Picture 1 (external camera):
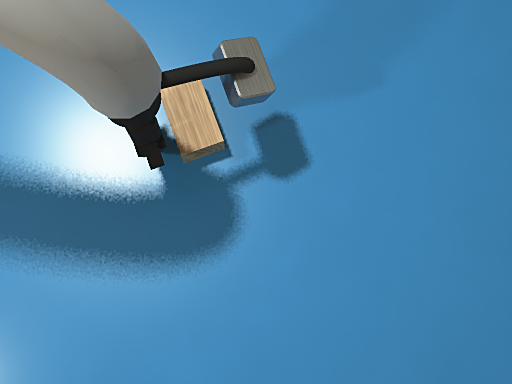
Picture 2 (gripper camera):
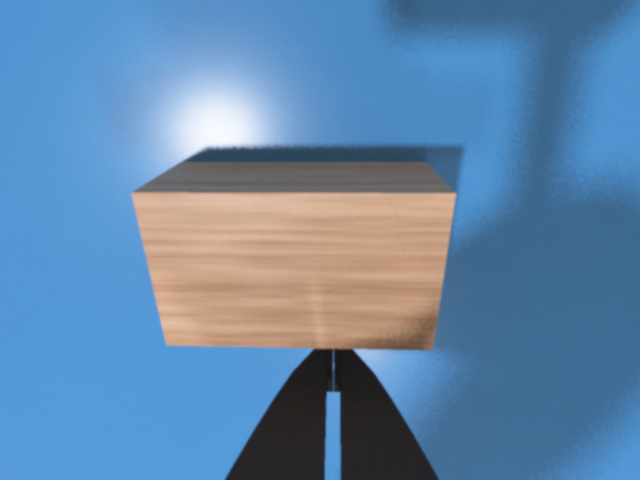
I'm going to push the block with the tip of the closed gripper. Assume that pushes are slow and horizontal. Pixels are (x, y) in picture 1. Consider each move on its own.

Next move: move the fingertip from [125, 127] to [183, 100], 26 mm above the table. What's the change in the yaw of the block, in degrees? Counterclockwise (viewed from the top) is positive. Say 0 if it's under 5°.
-22

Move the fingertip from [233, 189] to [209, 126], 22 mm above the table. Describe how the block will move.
It slides, and turns counterclockwise by about 15° (seen from above).

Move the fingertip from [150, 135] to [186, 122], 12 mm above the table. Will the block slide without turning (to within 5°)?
Yes

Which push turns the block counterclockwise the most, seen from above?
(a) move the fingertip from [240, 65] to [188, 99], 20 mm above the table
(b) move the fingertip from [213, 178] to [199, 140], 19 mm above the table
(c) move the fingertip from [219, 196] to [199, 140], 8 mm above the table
(a)

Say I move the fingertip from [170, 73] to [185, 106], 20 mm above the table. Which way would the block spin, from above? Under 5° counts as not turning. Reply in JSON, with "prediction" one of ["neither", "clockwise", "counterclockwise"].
{"prediction": "neither"}

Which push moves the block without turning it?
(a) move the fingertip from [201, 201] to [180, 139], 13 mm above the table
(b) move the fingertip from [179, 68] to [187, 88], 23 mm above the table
(b)
